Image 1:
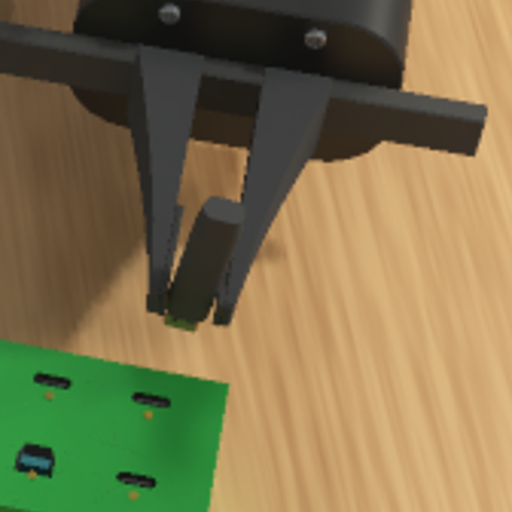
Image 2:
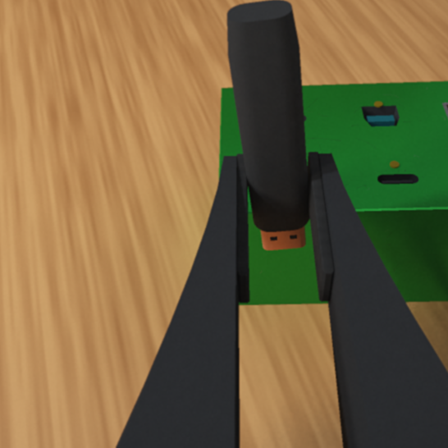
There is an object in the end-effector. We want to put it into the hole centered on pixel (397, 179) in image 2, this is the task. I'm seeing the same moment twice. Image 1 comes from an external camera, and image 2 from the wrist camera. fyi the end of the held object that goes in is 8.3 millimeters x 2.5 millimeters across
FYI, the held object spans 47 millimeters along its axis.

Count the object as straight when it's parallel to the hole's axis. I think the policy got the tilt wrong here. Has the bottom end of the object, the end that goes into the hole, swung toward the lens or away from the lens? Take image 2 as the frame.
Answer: toward

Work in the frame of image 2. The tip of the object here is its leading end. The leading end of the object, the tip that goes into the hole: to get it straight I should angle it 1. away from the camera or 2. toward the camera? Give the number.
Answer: 1

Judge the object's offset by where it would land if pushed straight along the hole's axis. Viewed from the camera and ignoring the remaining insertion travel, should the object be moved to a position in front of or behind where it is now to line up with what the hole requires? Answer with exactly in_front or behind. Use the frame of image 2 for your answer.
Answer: behind

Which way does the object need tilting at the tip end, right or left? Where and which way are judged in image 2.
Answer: Left

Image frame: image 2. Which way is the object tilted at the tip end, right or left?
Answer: Right

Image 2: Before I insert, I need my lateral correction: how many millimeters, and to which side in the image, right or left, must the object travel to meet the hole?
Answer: 20.5 mm, right

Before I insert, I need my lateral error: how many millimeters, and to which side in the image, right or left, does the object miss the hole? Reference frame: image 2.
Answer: 20.5 mm, left

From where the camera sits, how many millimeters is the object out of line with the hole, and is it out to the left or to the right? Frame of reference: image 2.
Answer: 20.5 mm, to the left
